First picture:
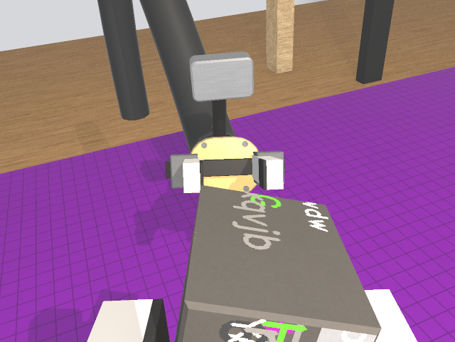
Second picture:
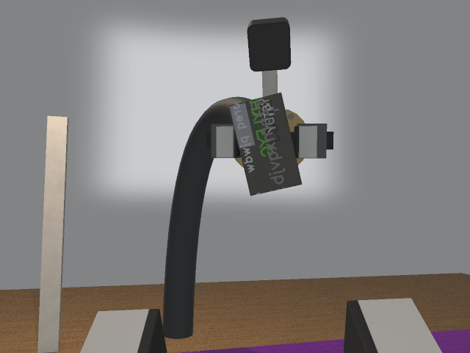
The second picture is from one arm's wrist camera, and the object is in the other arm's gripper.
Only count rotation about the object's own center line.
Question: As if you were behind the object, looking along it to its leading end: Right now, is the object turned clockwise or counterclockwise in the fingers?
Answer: Clockwise
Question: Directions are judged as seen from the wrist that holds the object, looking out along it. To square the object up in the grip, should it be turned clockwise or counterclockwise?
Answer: Counterclockwise
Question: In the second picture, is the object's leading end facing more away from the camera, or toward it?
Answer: Toward
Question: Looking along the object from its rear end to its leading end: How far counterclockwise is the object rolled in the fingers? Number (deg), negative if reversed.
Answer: -13.5
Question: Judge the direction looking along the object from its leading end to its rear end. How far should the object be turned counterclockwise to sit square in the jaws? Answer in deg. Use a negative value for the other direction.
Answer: -13.5
